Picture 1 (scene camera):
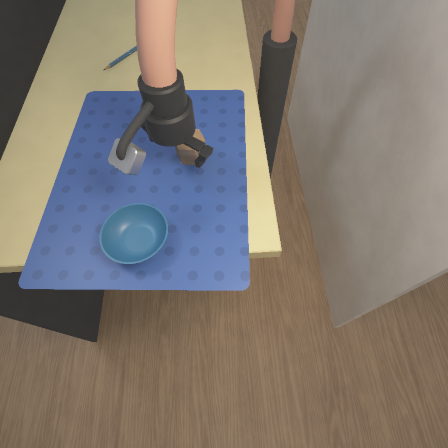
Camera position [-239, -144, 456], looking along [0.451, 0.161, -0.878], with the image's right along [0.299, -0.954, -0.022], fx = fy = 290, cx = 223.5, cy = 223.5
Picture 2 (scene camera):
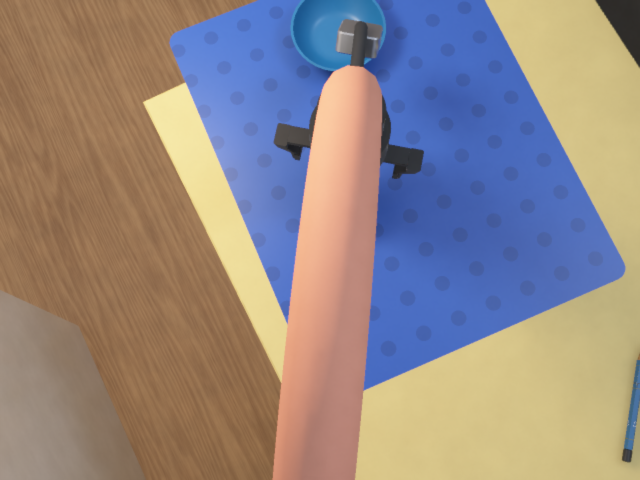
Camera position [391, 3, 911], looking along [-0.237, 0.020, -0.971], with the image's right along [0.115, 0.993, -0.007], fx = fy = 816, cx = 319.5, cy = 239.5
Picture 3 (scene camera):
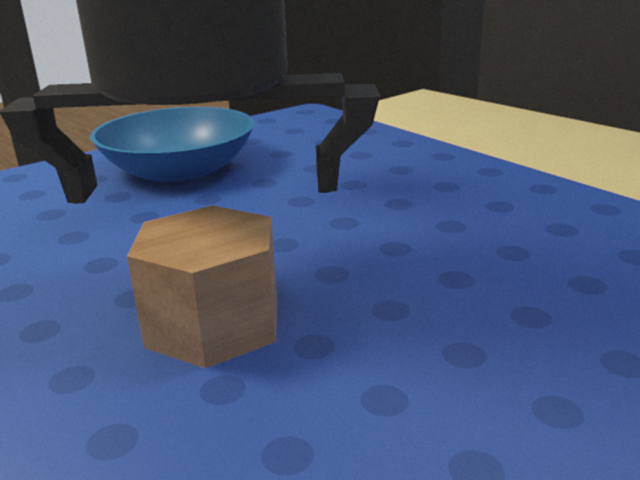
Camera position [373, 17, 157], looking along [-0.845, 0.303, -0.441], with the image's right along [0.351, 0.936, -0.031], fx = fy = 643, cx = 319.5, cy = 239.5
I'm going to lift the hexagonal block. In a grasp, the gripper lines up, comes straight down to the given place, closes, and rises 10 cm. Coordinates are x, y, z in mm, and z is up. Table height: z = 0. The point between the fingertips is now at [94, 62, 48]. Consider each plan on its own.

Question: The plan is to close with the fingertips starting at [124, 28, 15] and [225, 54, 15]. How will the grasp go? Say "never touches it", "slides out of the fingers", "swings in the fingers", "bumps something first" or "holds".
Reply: bumps something first

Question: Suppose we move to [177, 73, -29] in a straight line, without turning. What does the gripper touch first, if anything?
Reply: The hexagonal block

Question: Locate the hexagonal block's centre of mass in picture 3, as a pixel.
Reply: [208, 281]

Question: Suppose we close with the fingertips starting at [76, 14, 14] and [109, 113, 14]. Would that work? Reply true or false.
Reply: false

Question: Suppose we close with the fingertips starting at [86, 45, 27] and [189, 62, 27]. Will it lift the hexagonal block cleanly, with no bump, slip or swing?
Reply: Yes.

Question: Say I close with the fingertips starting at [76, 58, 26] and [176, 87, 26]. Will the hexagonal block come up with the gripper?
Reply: Yes

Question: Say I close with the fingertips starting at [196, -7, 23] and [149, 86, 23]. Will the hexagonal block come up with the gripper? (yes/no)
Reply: no

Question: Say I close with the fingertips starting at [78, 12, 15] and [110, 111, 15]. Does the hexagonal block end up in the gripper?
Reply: No

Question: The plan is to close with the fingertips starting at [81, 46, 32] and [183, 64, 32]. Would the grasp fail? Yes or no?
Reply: No

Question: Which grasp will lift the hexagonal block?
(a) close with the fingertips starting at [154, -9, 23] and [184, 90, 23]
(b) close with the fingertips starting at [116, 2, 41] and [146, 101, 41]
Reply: (b)

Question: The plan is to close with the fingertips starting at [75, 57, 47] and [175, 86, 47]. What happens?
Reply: The fingers miss it, and close on air.

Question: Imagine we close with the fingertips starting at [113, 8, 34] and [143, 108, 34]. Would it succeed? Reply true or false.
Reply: true

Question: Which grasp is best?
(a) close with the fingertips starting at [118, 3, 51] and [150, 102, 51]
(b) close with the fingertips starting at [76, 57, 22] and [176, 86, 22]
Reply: (b)
